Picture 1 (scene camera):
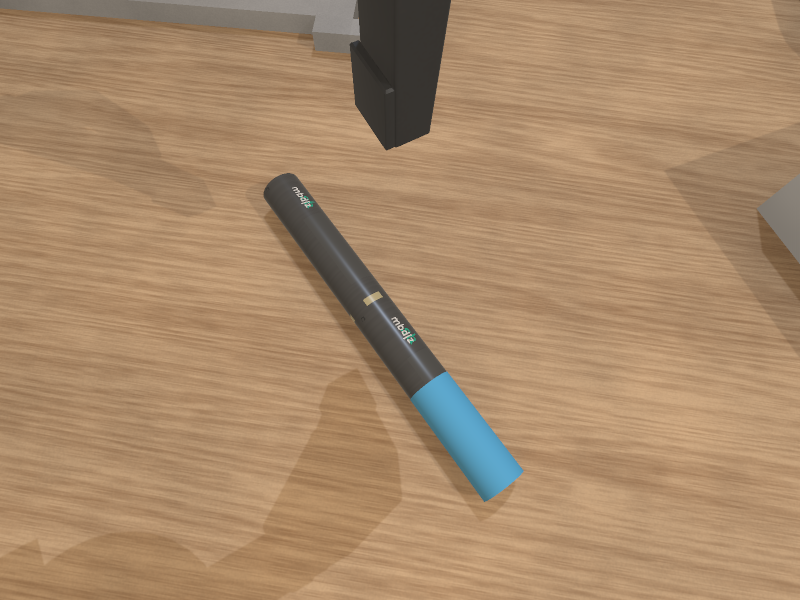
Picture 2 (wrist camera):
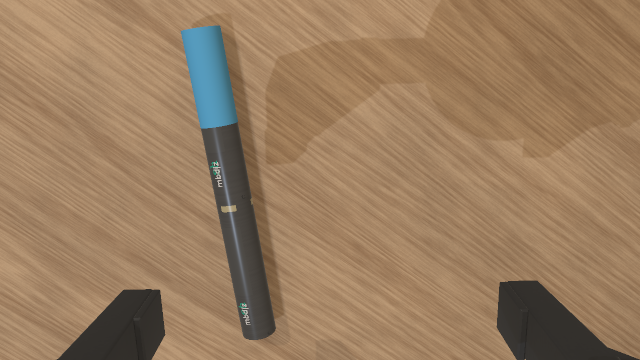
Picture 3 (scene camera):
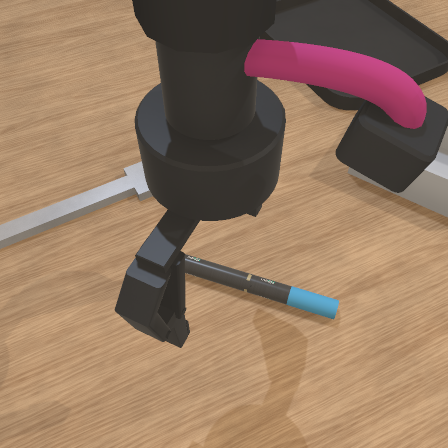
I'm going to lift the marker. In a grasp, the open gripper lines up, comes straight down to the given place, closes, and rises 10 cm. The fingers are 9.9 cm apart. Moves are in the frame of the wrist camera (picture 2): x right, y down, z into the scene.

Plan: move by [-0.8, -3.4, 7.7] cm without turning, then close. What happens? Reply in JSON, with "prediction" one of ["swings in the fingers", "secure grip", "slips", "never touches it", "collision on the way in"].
{"prediction": "secure grip"}

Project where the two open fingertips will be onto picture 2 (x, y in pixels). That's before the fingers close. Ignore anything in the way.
[197, 192] and [419, 187]

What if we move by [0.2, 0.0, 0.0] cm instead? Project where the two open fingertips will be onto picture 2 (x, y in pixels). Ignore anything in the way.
[169, 312] and [503, 304]

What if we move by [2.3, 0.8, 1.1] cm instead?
[244, 328] and [557, 321]

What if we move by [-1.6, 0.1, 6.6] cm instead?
[174, 273] and [406, 267]

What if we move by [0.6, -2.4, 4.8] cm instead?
[217, 219] and [471, 212]
